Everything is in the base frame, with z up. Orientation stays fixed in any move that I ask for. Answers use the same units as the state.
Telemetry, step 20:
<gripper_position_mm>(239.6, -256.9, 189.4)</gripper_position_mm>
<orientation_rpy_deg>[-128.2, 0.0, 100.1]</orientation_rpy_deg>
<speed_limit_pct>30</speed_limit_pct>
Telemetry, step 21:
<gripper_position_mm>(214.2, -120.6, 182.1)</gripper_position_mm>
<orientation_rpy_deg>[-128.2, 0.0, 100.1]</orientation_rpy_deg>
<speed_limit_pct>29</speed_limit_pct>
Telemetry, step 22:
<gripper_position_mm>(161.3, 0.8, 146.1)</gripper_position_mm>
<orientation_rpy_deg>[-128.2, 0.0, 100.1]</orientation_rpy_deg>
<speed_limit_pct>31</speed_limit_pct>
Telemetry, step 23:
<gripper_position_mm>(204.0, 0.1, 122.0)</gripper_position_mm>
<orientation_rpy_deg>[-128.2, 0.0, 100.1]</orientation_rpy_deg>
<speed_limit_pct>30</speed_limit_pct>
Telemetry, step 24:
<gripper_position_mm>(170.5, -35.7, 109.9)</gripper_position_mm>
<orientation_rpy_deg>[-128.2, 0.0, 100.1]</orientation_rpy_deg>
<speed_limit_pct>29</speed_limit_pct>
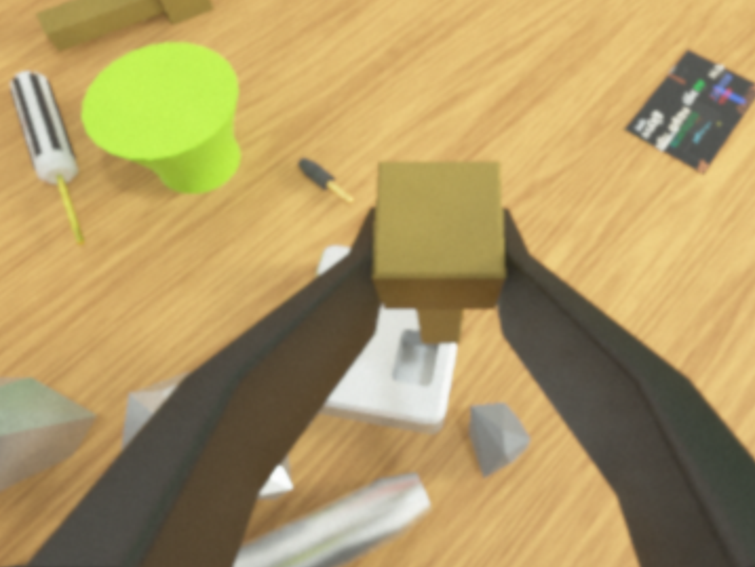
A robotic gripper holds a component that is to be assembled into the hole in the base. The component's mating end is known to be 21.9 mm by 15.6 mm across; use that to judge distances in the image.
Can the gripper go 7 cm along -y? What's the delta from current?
(0.0, -70.0, 0.0)
